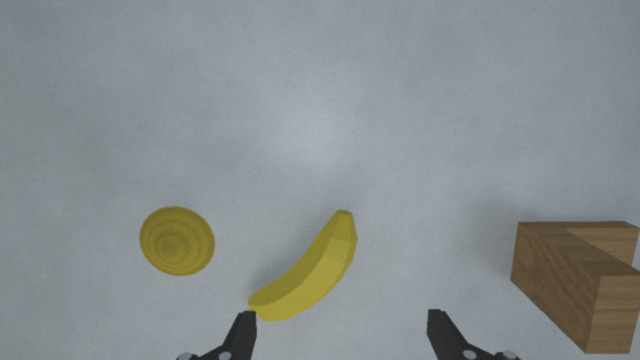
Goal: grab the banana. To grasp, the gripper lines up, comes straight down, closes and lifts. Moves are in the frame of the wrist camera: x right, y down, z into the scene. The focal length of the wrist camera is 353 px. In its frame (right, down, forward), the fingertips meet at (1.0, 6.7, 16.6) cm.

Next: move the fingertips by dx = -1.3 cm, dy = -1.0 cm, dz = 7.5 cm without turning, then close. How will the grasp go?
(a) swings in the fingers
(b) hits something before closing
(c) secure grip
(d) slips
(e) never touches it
c

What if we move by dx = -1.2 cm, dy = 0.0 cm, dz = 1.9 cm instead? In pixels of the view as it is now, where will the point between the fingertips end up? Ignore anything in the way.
(317, 307)

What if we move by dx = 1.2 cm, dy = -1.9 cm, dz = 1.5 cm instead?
(362, 273)
